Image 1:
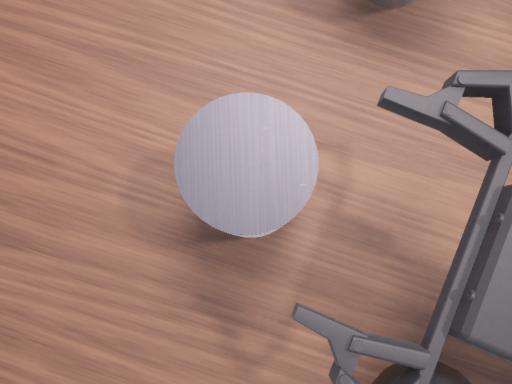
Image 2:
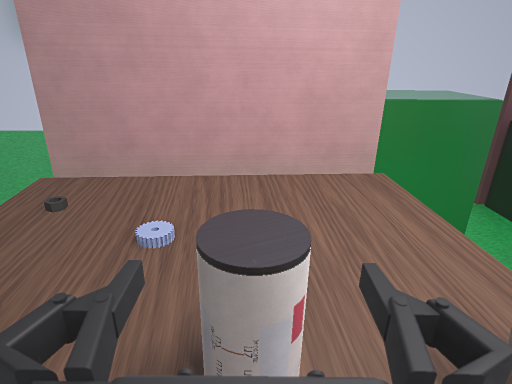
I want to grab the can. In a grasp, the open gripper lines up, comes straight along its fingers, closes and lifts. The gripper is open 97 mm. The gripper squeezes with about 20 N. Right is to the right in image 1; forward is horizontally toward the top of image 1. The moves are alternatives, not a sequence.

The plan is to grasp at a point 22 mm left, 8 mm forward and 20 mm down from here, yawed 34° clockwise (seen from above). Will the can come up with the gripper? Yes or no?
No

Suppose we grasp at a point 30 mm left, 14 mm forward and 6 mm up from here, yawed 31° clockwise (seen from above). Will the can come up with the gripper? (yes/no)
no
